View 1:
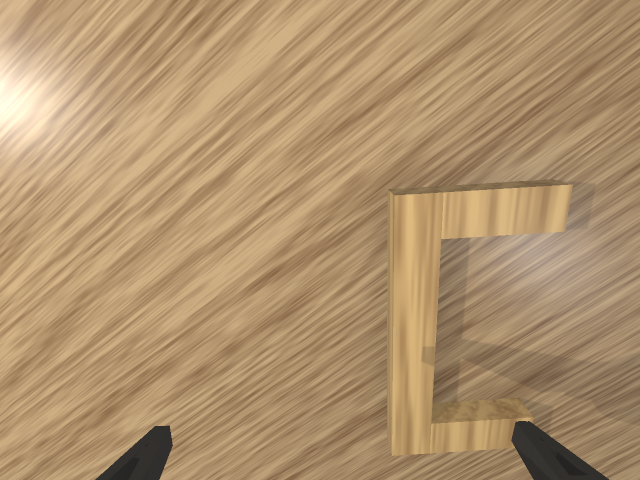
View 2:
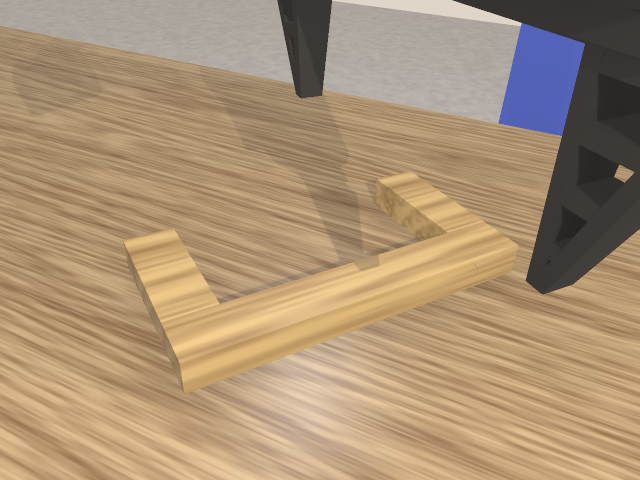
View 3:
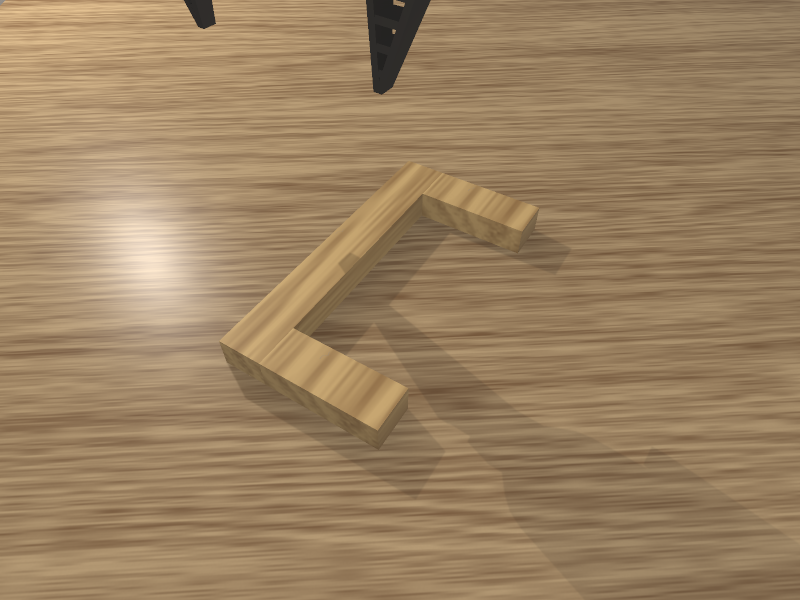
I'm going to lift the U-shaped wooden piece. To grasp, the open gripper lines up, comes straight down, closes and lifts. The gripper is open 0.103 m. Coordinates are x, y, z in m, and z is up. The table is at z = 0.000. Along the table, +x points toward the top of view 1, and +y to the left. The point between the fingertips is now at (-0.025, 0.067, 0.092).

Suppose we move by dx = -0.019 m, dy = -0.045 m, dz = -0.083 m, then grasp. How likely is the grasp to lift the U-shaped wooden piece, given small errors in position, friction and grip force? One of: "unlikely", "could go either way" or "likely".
likely
